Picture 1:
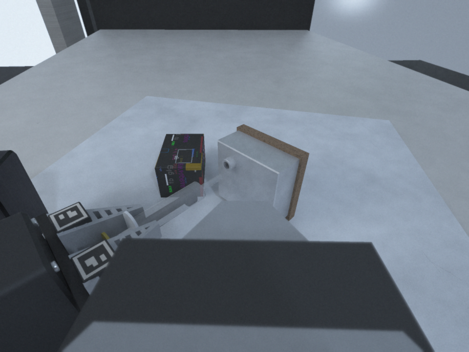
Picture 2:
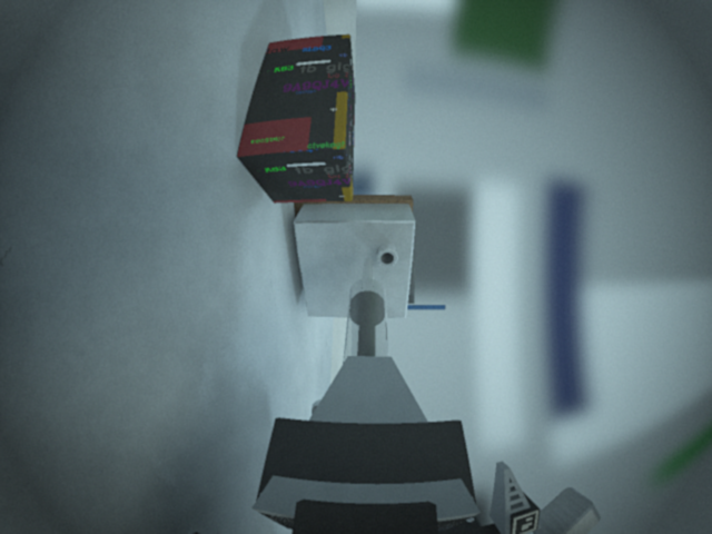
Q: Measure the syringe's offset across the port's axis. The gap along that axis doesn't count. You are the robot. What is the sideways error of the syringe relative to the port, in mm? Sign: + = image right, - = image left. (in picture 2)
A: -9 mm
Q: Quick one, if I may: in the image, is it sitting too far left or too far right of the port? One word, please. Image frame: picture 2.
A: left
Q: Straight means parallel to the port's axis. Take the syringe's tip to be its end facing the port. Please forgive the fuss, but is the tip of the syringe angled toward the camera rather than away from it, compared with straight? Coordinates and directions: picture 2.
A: Yes
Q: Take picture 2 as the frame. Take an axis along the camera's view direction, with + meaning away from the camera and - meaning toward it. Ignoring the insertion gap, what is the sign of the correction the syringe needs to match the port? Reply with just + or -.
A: +
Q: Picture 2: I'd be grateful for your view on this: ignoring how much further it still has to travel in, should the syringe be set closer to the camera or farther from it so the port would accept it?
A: farther
